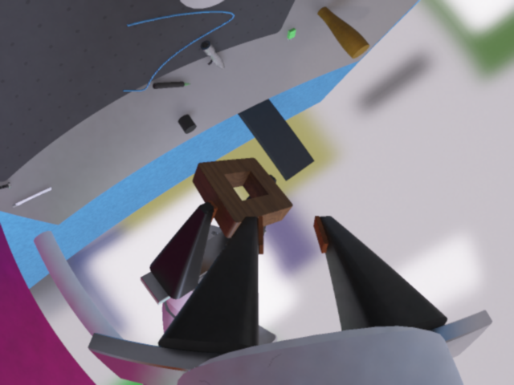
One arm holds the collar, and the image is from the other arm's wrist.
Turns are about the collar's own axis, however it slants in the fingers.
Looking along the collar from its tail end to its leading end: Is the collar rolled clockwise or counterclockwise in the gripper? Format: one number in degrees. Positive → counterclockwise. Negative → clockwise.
12
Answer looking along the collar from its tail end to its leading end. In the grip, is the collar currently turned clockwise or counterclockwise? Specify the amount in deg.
12 degrees counterclockwise
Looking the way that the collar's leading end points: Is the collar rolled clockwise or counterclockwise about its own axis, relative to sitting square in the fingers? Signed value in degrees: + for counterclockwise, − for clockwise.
12
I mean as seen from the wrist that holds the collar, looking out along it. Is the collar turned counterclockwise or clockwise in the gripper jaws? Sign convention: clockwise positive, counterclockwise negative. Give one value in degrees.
-12
